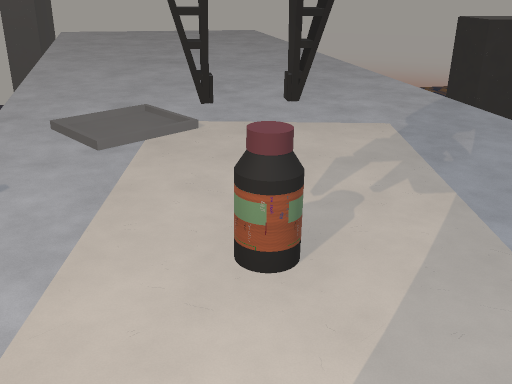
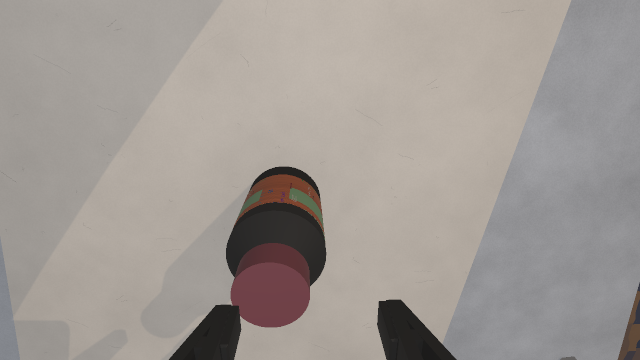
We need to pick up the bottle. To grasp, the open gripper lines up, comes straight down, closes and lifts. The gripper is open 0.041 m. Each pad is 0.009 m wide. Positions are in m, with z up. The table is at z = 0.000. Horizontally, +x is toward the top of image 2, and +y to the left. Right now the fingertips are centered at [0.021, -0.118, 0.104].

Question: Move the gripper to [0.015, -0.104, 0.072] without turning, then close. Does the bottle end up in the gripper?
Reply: Yes

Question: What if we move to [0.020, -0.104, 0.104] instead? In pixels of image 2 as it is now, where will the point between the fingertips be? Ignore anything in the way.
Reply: [263, 316]

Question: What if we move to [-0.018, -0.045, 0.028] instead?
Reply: [173, 275]

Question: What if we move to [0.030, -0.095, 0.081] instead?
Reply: [241, 250]

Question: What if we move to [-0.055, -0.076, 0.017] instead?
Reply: [240, 314]

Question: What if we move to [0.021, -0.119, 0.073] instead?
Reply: [310, 256]

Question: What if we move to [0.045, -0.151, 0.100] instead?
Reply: [421, 232]

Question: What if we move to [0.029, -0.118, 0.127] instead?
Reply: [310, 356]

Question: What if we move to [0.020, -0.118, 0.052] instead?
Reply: [308, 233]
